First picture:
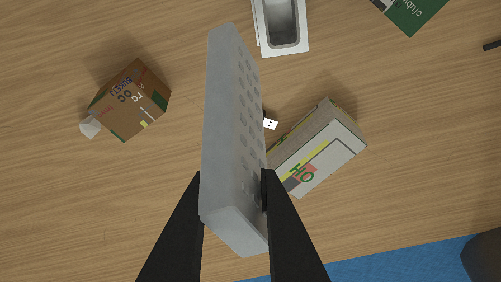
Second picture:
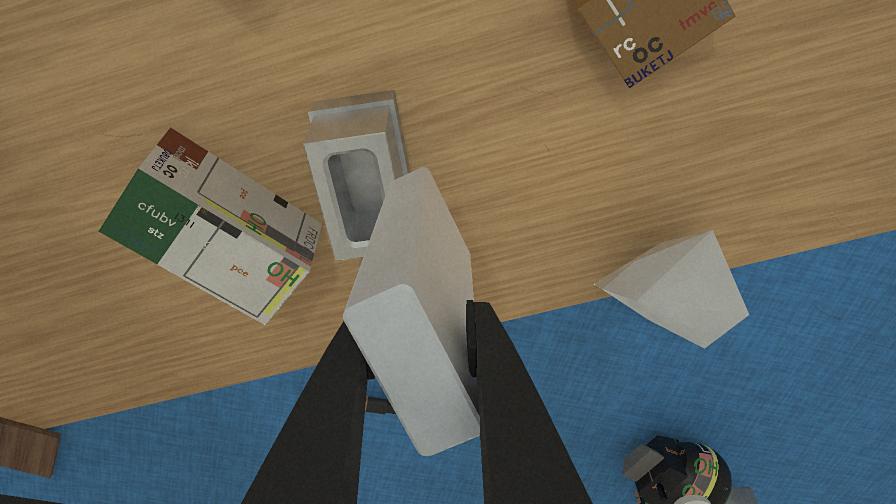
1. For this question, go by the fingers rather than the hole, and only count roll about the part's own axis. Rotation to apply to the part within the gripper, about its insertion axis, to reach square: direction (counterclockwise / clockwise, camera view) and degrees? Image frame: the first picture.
clockwise, 25°
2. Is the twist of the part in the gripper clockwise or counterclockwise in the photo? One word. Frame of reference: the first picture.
counterclockwise
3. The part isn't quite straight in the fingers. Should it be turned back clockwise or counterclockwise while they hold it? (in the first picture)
It should be turned back clockwise, 25 degrees.
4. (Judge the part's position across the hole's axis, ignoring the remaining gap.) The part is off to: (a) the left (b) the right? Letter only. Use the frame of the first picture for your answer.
a
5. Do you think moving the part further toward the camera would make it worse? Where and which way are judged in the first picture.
No
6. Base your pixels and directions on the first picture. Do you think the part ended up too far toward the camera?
No
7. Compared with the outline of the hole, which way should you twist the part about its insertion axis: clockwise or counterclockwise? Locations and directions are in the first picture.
Twist it clockwise.
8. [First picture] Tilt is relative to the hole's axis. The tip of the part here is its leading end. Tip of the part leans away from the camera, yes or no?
No
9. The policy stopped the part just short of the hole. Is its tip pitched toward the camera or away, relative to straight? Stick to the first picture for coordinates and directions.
Its tip is pitched toward the camera.
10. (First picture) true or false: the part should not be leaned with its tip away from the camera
false
